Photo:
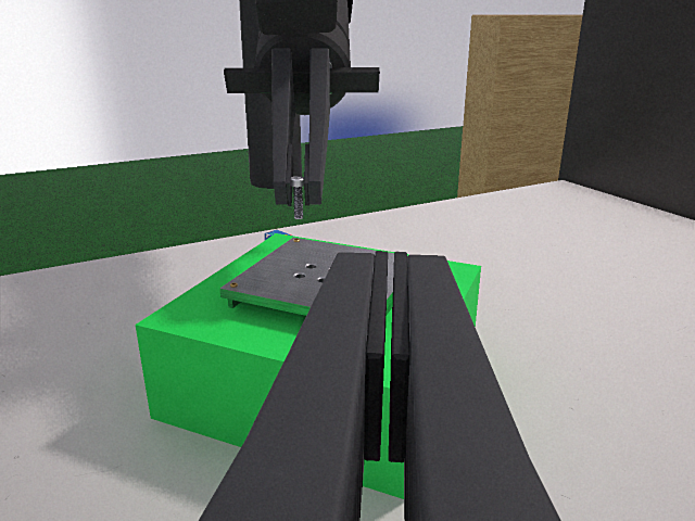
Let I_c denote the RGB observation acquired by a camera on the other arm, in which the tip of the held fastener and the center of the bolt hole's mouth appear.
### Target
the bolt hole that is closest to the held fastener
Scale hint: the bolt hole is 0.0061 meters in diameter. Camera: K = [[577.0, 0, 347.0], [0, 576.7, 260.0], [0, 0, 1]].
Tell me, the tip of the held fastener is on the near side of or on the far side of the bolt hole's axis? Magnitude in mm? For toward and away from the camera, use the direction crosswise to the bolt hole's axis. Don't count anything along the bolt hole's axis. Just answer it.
0 mm
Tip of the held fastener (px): (298, 218)
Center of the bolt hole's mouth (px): (299, 275)
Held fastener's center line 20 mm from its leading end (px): (297, 182)
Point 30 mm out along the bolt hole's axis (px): (298, 225)
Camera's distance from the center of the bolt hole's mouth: 32.9 cm
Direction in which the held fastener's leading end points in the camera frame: [0.00, 0.92, 0.39]
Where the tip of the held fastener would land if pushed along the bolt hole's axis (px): (300, 275)
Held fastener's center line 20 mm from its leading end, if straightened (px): (297, 182)
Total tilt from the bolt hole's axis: 0°
